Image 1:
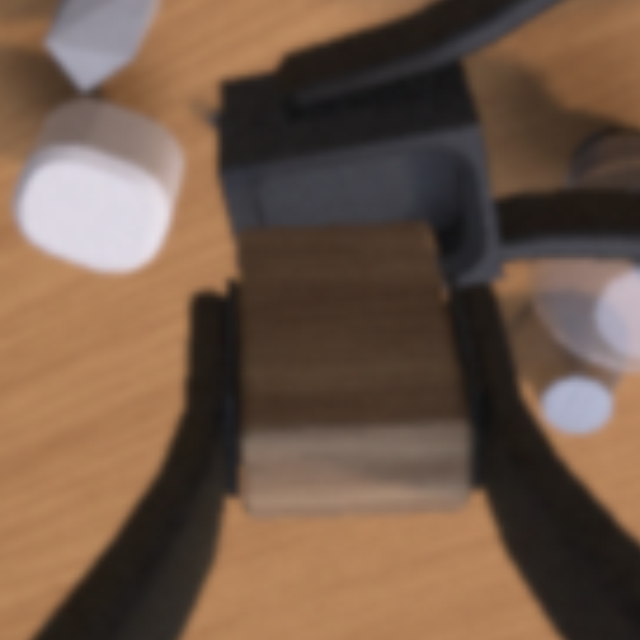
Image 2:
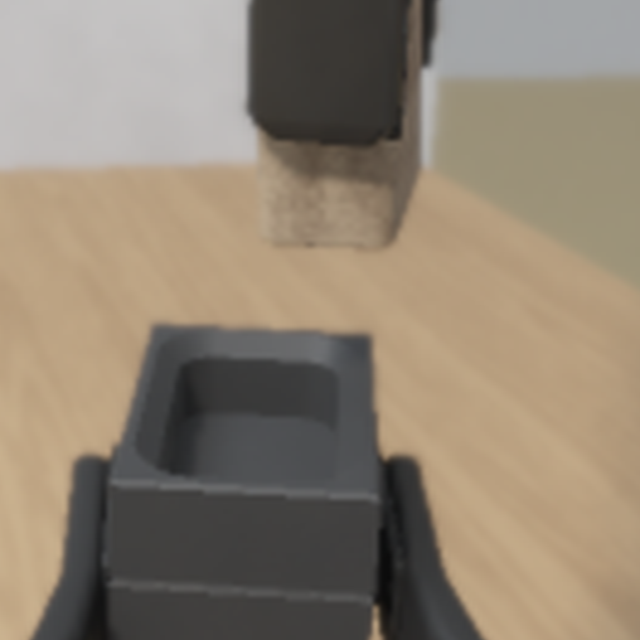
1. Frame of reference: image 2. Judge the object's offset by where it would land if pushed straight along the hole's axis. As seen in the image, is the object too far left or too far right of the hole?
Too far right
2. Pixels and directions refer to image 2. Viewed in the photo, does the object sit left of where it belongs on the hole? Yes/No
No
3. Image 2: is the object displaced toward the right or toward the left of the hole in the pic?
toward the right
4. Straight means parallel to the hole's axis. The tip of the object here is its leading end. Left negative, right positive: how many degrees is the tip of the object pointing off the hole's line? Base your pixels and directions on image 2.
3°
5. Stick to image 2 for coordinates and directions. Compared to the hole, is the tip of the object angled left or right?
Right.
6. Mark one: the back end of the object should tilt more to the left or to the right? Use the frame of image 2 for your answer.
right
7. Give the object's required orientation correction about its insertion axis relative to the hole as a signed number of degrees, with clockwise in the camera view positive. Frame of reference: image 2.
-9°
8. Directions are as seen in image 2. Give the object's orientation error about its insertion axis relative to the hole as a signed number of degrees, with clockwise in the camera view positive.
9°
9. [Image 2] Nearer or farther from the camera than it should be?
farther
